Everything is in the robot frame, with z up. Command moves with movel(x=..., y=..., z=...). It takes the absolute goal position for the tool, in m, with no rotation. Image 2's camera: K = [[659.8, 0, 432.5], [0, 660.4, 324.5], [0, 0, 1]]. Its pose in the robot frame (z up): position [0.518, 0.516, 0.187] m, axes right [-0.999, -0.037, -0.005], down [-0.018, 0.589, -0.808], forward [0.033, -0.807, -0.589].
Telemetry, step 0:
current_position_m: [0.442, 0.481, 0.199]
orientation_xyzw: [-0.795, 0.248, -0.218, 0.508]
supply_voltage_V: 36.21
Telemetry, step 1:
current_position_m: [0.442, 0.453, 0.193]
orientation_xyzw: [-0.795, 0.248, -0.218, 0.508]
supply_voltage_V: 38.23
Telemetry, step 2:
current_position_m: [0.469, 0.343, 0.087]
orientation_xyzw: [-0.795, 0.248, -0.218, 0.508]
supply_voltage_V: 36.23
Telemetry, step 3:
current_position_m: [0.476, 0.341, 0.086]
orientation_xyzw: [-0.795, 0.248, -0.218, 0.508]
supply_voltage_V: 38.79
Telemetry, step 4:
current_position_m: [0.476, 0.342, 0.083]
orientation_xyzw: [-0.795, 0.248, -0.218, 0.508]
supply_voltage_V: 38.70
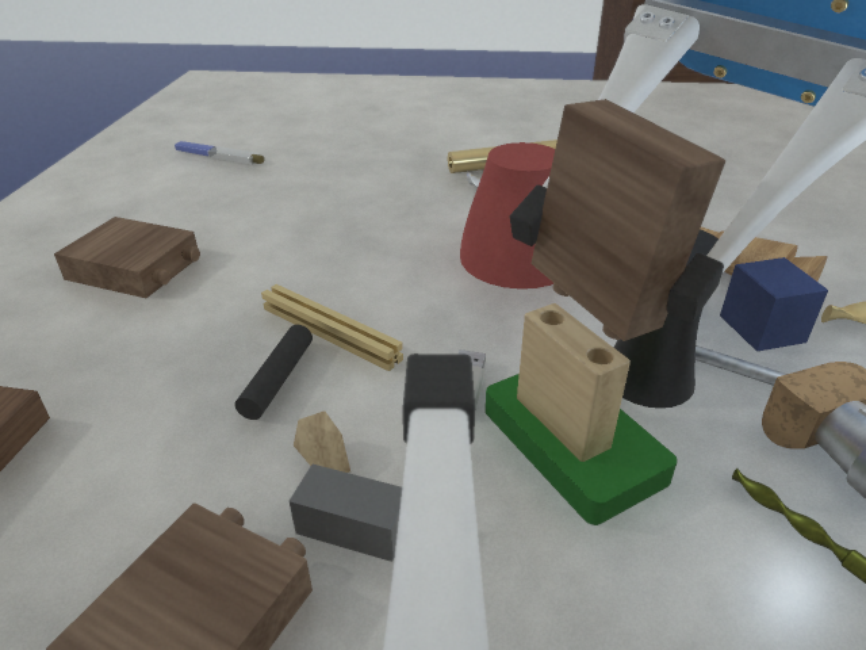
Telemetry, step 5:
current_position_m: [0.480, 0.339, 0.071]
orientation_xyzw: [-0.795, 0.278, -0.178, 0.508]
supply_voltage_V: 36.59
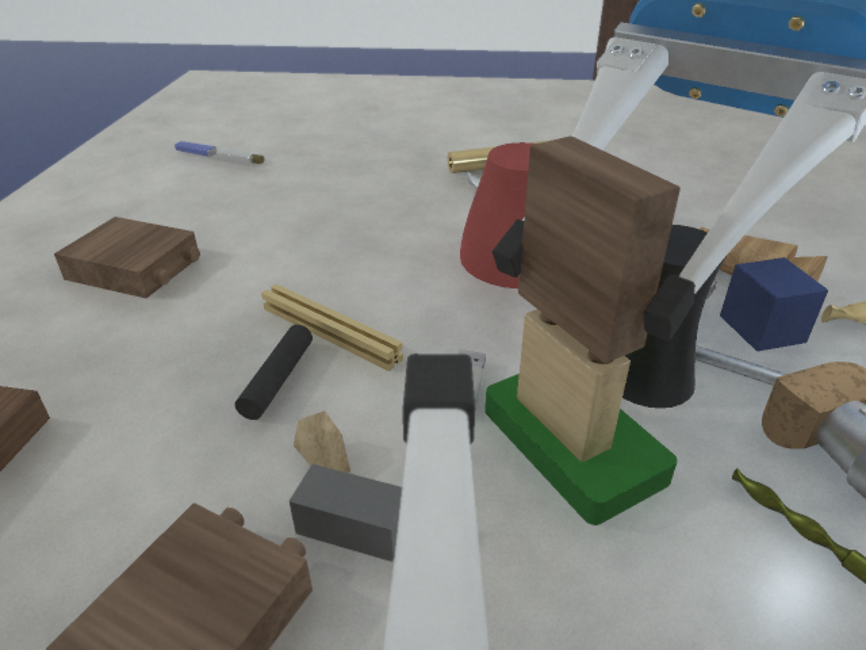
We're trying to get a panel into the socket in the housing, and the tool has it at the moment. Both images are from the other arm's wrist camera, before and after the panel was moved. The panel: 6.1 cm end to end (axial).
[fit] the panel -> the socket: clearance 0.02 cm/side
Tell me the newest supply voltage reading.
36.59 V
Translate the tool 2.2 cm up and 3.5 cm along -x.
movel(x=0.445, y=0.339, z=0.093)
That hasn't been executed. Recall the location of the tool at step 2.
[0.469, 0.343, 0.087]
